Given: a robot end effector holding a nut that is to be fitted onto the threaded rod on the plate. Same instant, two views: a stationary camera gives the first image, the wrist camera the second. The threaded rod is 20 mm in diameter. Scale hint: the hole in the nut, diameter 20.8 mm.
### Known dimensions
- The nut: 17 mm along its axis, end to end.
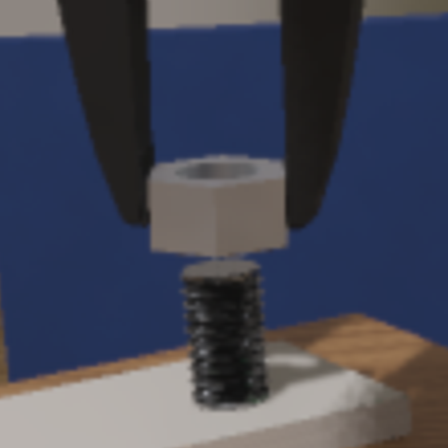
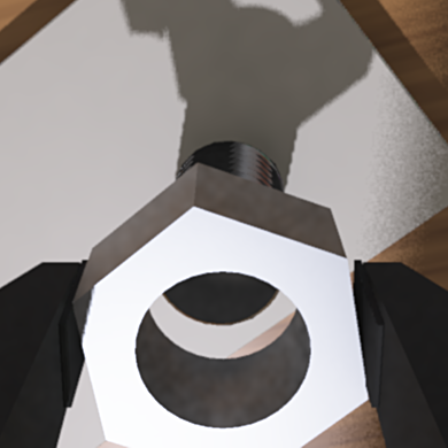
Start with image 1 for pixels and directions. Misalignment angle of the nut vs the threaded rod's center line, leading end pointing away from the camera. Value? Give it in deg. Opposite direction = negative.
1
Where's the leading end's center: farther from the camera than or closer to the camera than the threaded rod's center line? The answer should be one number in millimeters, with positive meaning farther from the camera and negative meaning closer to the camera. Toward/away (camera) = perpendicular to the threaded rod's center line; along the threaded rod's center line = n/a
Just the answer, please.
-0.6
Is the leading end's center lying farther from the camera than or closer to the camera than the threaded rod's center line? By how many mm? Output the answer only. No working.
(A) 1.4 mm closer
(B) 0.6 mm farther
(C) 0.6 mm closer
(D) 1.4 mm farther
C
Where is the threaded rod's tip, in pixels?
[220, 268]
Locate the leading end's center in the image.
[221, 240]
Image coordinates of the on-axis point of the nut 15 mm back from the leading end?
[218, 179]
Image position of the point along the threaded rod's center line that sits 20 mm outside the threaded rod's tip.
[213, 187]
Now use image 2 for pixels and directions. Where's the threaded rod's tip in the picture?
[218, 266]
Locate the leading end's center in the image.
[222, 290]
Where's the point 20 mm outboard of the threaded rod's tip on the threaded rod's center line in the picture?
[210, 332]
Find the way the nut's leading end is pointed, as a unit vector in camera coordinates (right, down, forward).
[0.00, -0.31, 0.95]
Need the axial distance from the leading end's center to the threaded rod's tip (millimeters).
7.0 mm
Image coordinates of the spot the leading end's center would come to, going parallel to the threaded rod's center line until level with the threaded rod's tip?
[225, 269]
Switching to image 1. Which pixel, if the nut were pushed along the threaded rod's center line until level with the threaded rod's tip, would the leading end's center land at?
[223, 268]
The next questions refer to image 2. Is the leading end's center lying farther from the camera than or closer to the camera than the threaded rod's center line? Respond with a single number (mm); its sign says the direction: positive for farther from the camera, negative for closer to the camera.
0.3
